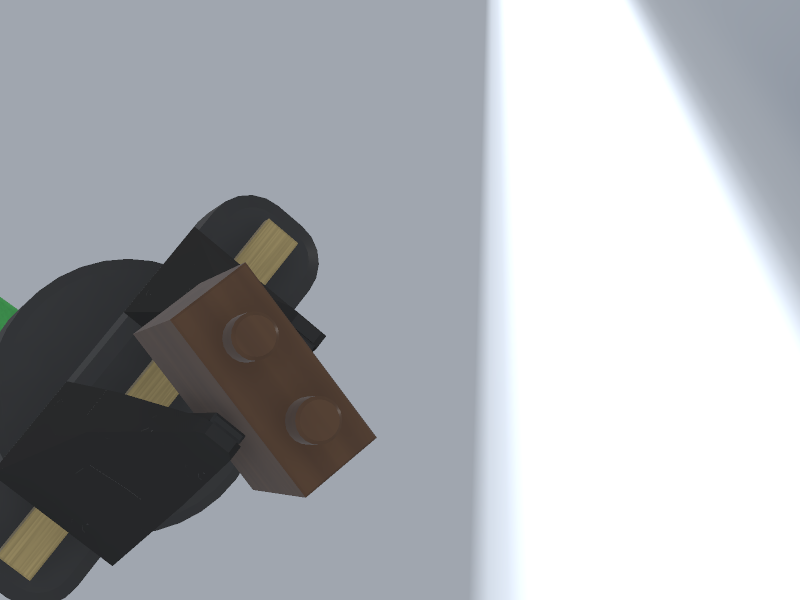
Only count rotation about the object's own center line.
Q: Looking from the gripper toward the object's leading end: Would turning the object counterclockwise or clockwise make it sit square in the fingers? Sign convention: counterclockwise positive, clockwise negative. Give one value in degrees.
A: -14
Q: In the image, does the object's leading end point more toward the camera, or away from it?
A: Toward
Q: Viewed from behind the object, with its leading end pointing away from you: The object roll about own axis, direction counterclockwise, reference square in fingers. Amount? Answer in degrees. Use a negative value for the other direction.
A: 14
